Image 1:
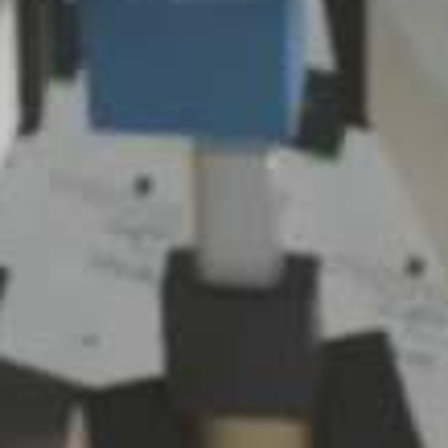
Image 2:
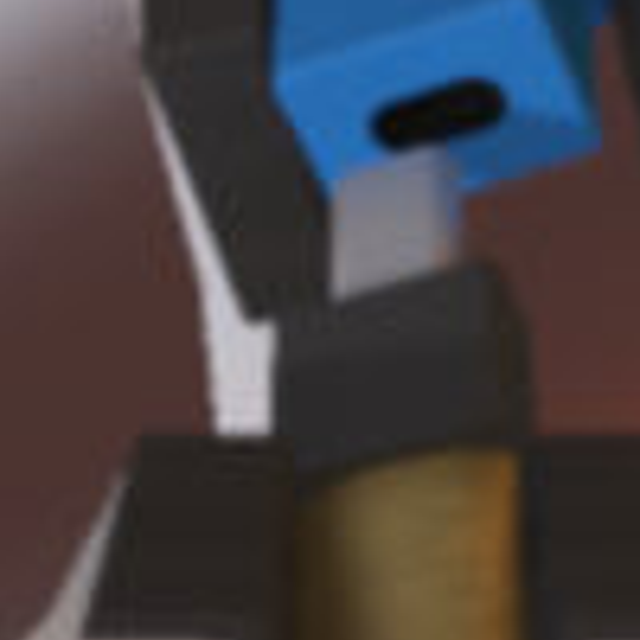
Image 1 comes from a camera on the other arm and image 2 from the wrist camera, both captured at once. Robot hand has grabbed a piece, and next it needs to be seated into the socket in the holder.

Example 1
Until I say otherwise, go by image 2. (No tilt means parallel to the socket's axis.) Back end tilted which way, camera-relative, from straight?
Away from the camera.
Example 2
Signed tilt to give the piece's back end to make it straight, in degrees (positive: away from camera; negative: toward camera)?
-3°
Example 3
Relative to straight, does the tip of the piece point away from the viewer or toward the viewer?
toward
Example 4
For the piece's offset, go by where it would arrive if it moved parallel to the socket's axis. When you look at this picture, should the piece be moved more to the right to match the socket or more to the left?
right
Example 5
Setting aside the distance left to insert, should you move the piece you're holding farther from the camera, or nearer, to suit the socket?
Nearer
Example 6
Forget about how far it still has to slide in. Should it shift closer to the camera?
Yes
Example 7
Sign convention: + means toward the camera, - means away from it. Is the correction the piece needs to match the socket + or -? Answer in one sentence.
The correction is +.
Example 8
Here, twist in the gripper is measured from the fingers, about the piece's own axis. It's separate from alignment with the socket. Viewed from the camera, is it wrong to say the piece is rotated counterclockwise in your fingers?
No
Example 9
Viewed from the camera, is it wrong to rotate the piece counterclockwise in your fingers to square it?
Yes
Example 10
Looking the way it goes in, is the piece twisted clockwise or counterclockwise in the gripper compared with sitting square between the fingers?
It's twisted counterclockwise in the gripper.
